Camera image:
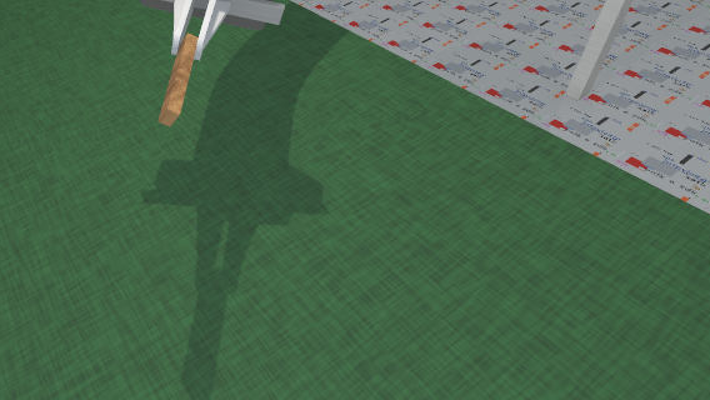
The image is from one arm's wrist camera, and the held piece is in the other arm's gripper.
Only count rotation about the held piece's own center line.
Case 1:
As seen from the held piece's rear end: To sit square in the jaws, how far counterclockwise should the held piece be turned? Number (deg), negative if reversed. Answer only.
-17.5
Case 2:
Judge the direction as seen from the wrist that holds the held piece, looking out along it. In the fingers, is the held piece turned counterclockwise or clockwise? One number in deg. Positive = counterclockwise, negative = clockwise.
17.5
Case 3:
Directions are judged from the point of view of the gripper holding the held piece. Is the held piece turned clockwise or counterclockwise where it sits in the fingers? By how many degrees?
Counterclockwise, 17.5°
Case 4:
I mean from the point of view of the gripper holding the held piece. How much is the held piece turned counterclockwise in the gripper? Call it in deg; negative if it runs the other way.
17.5
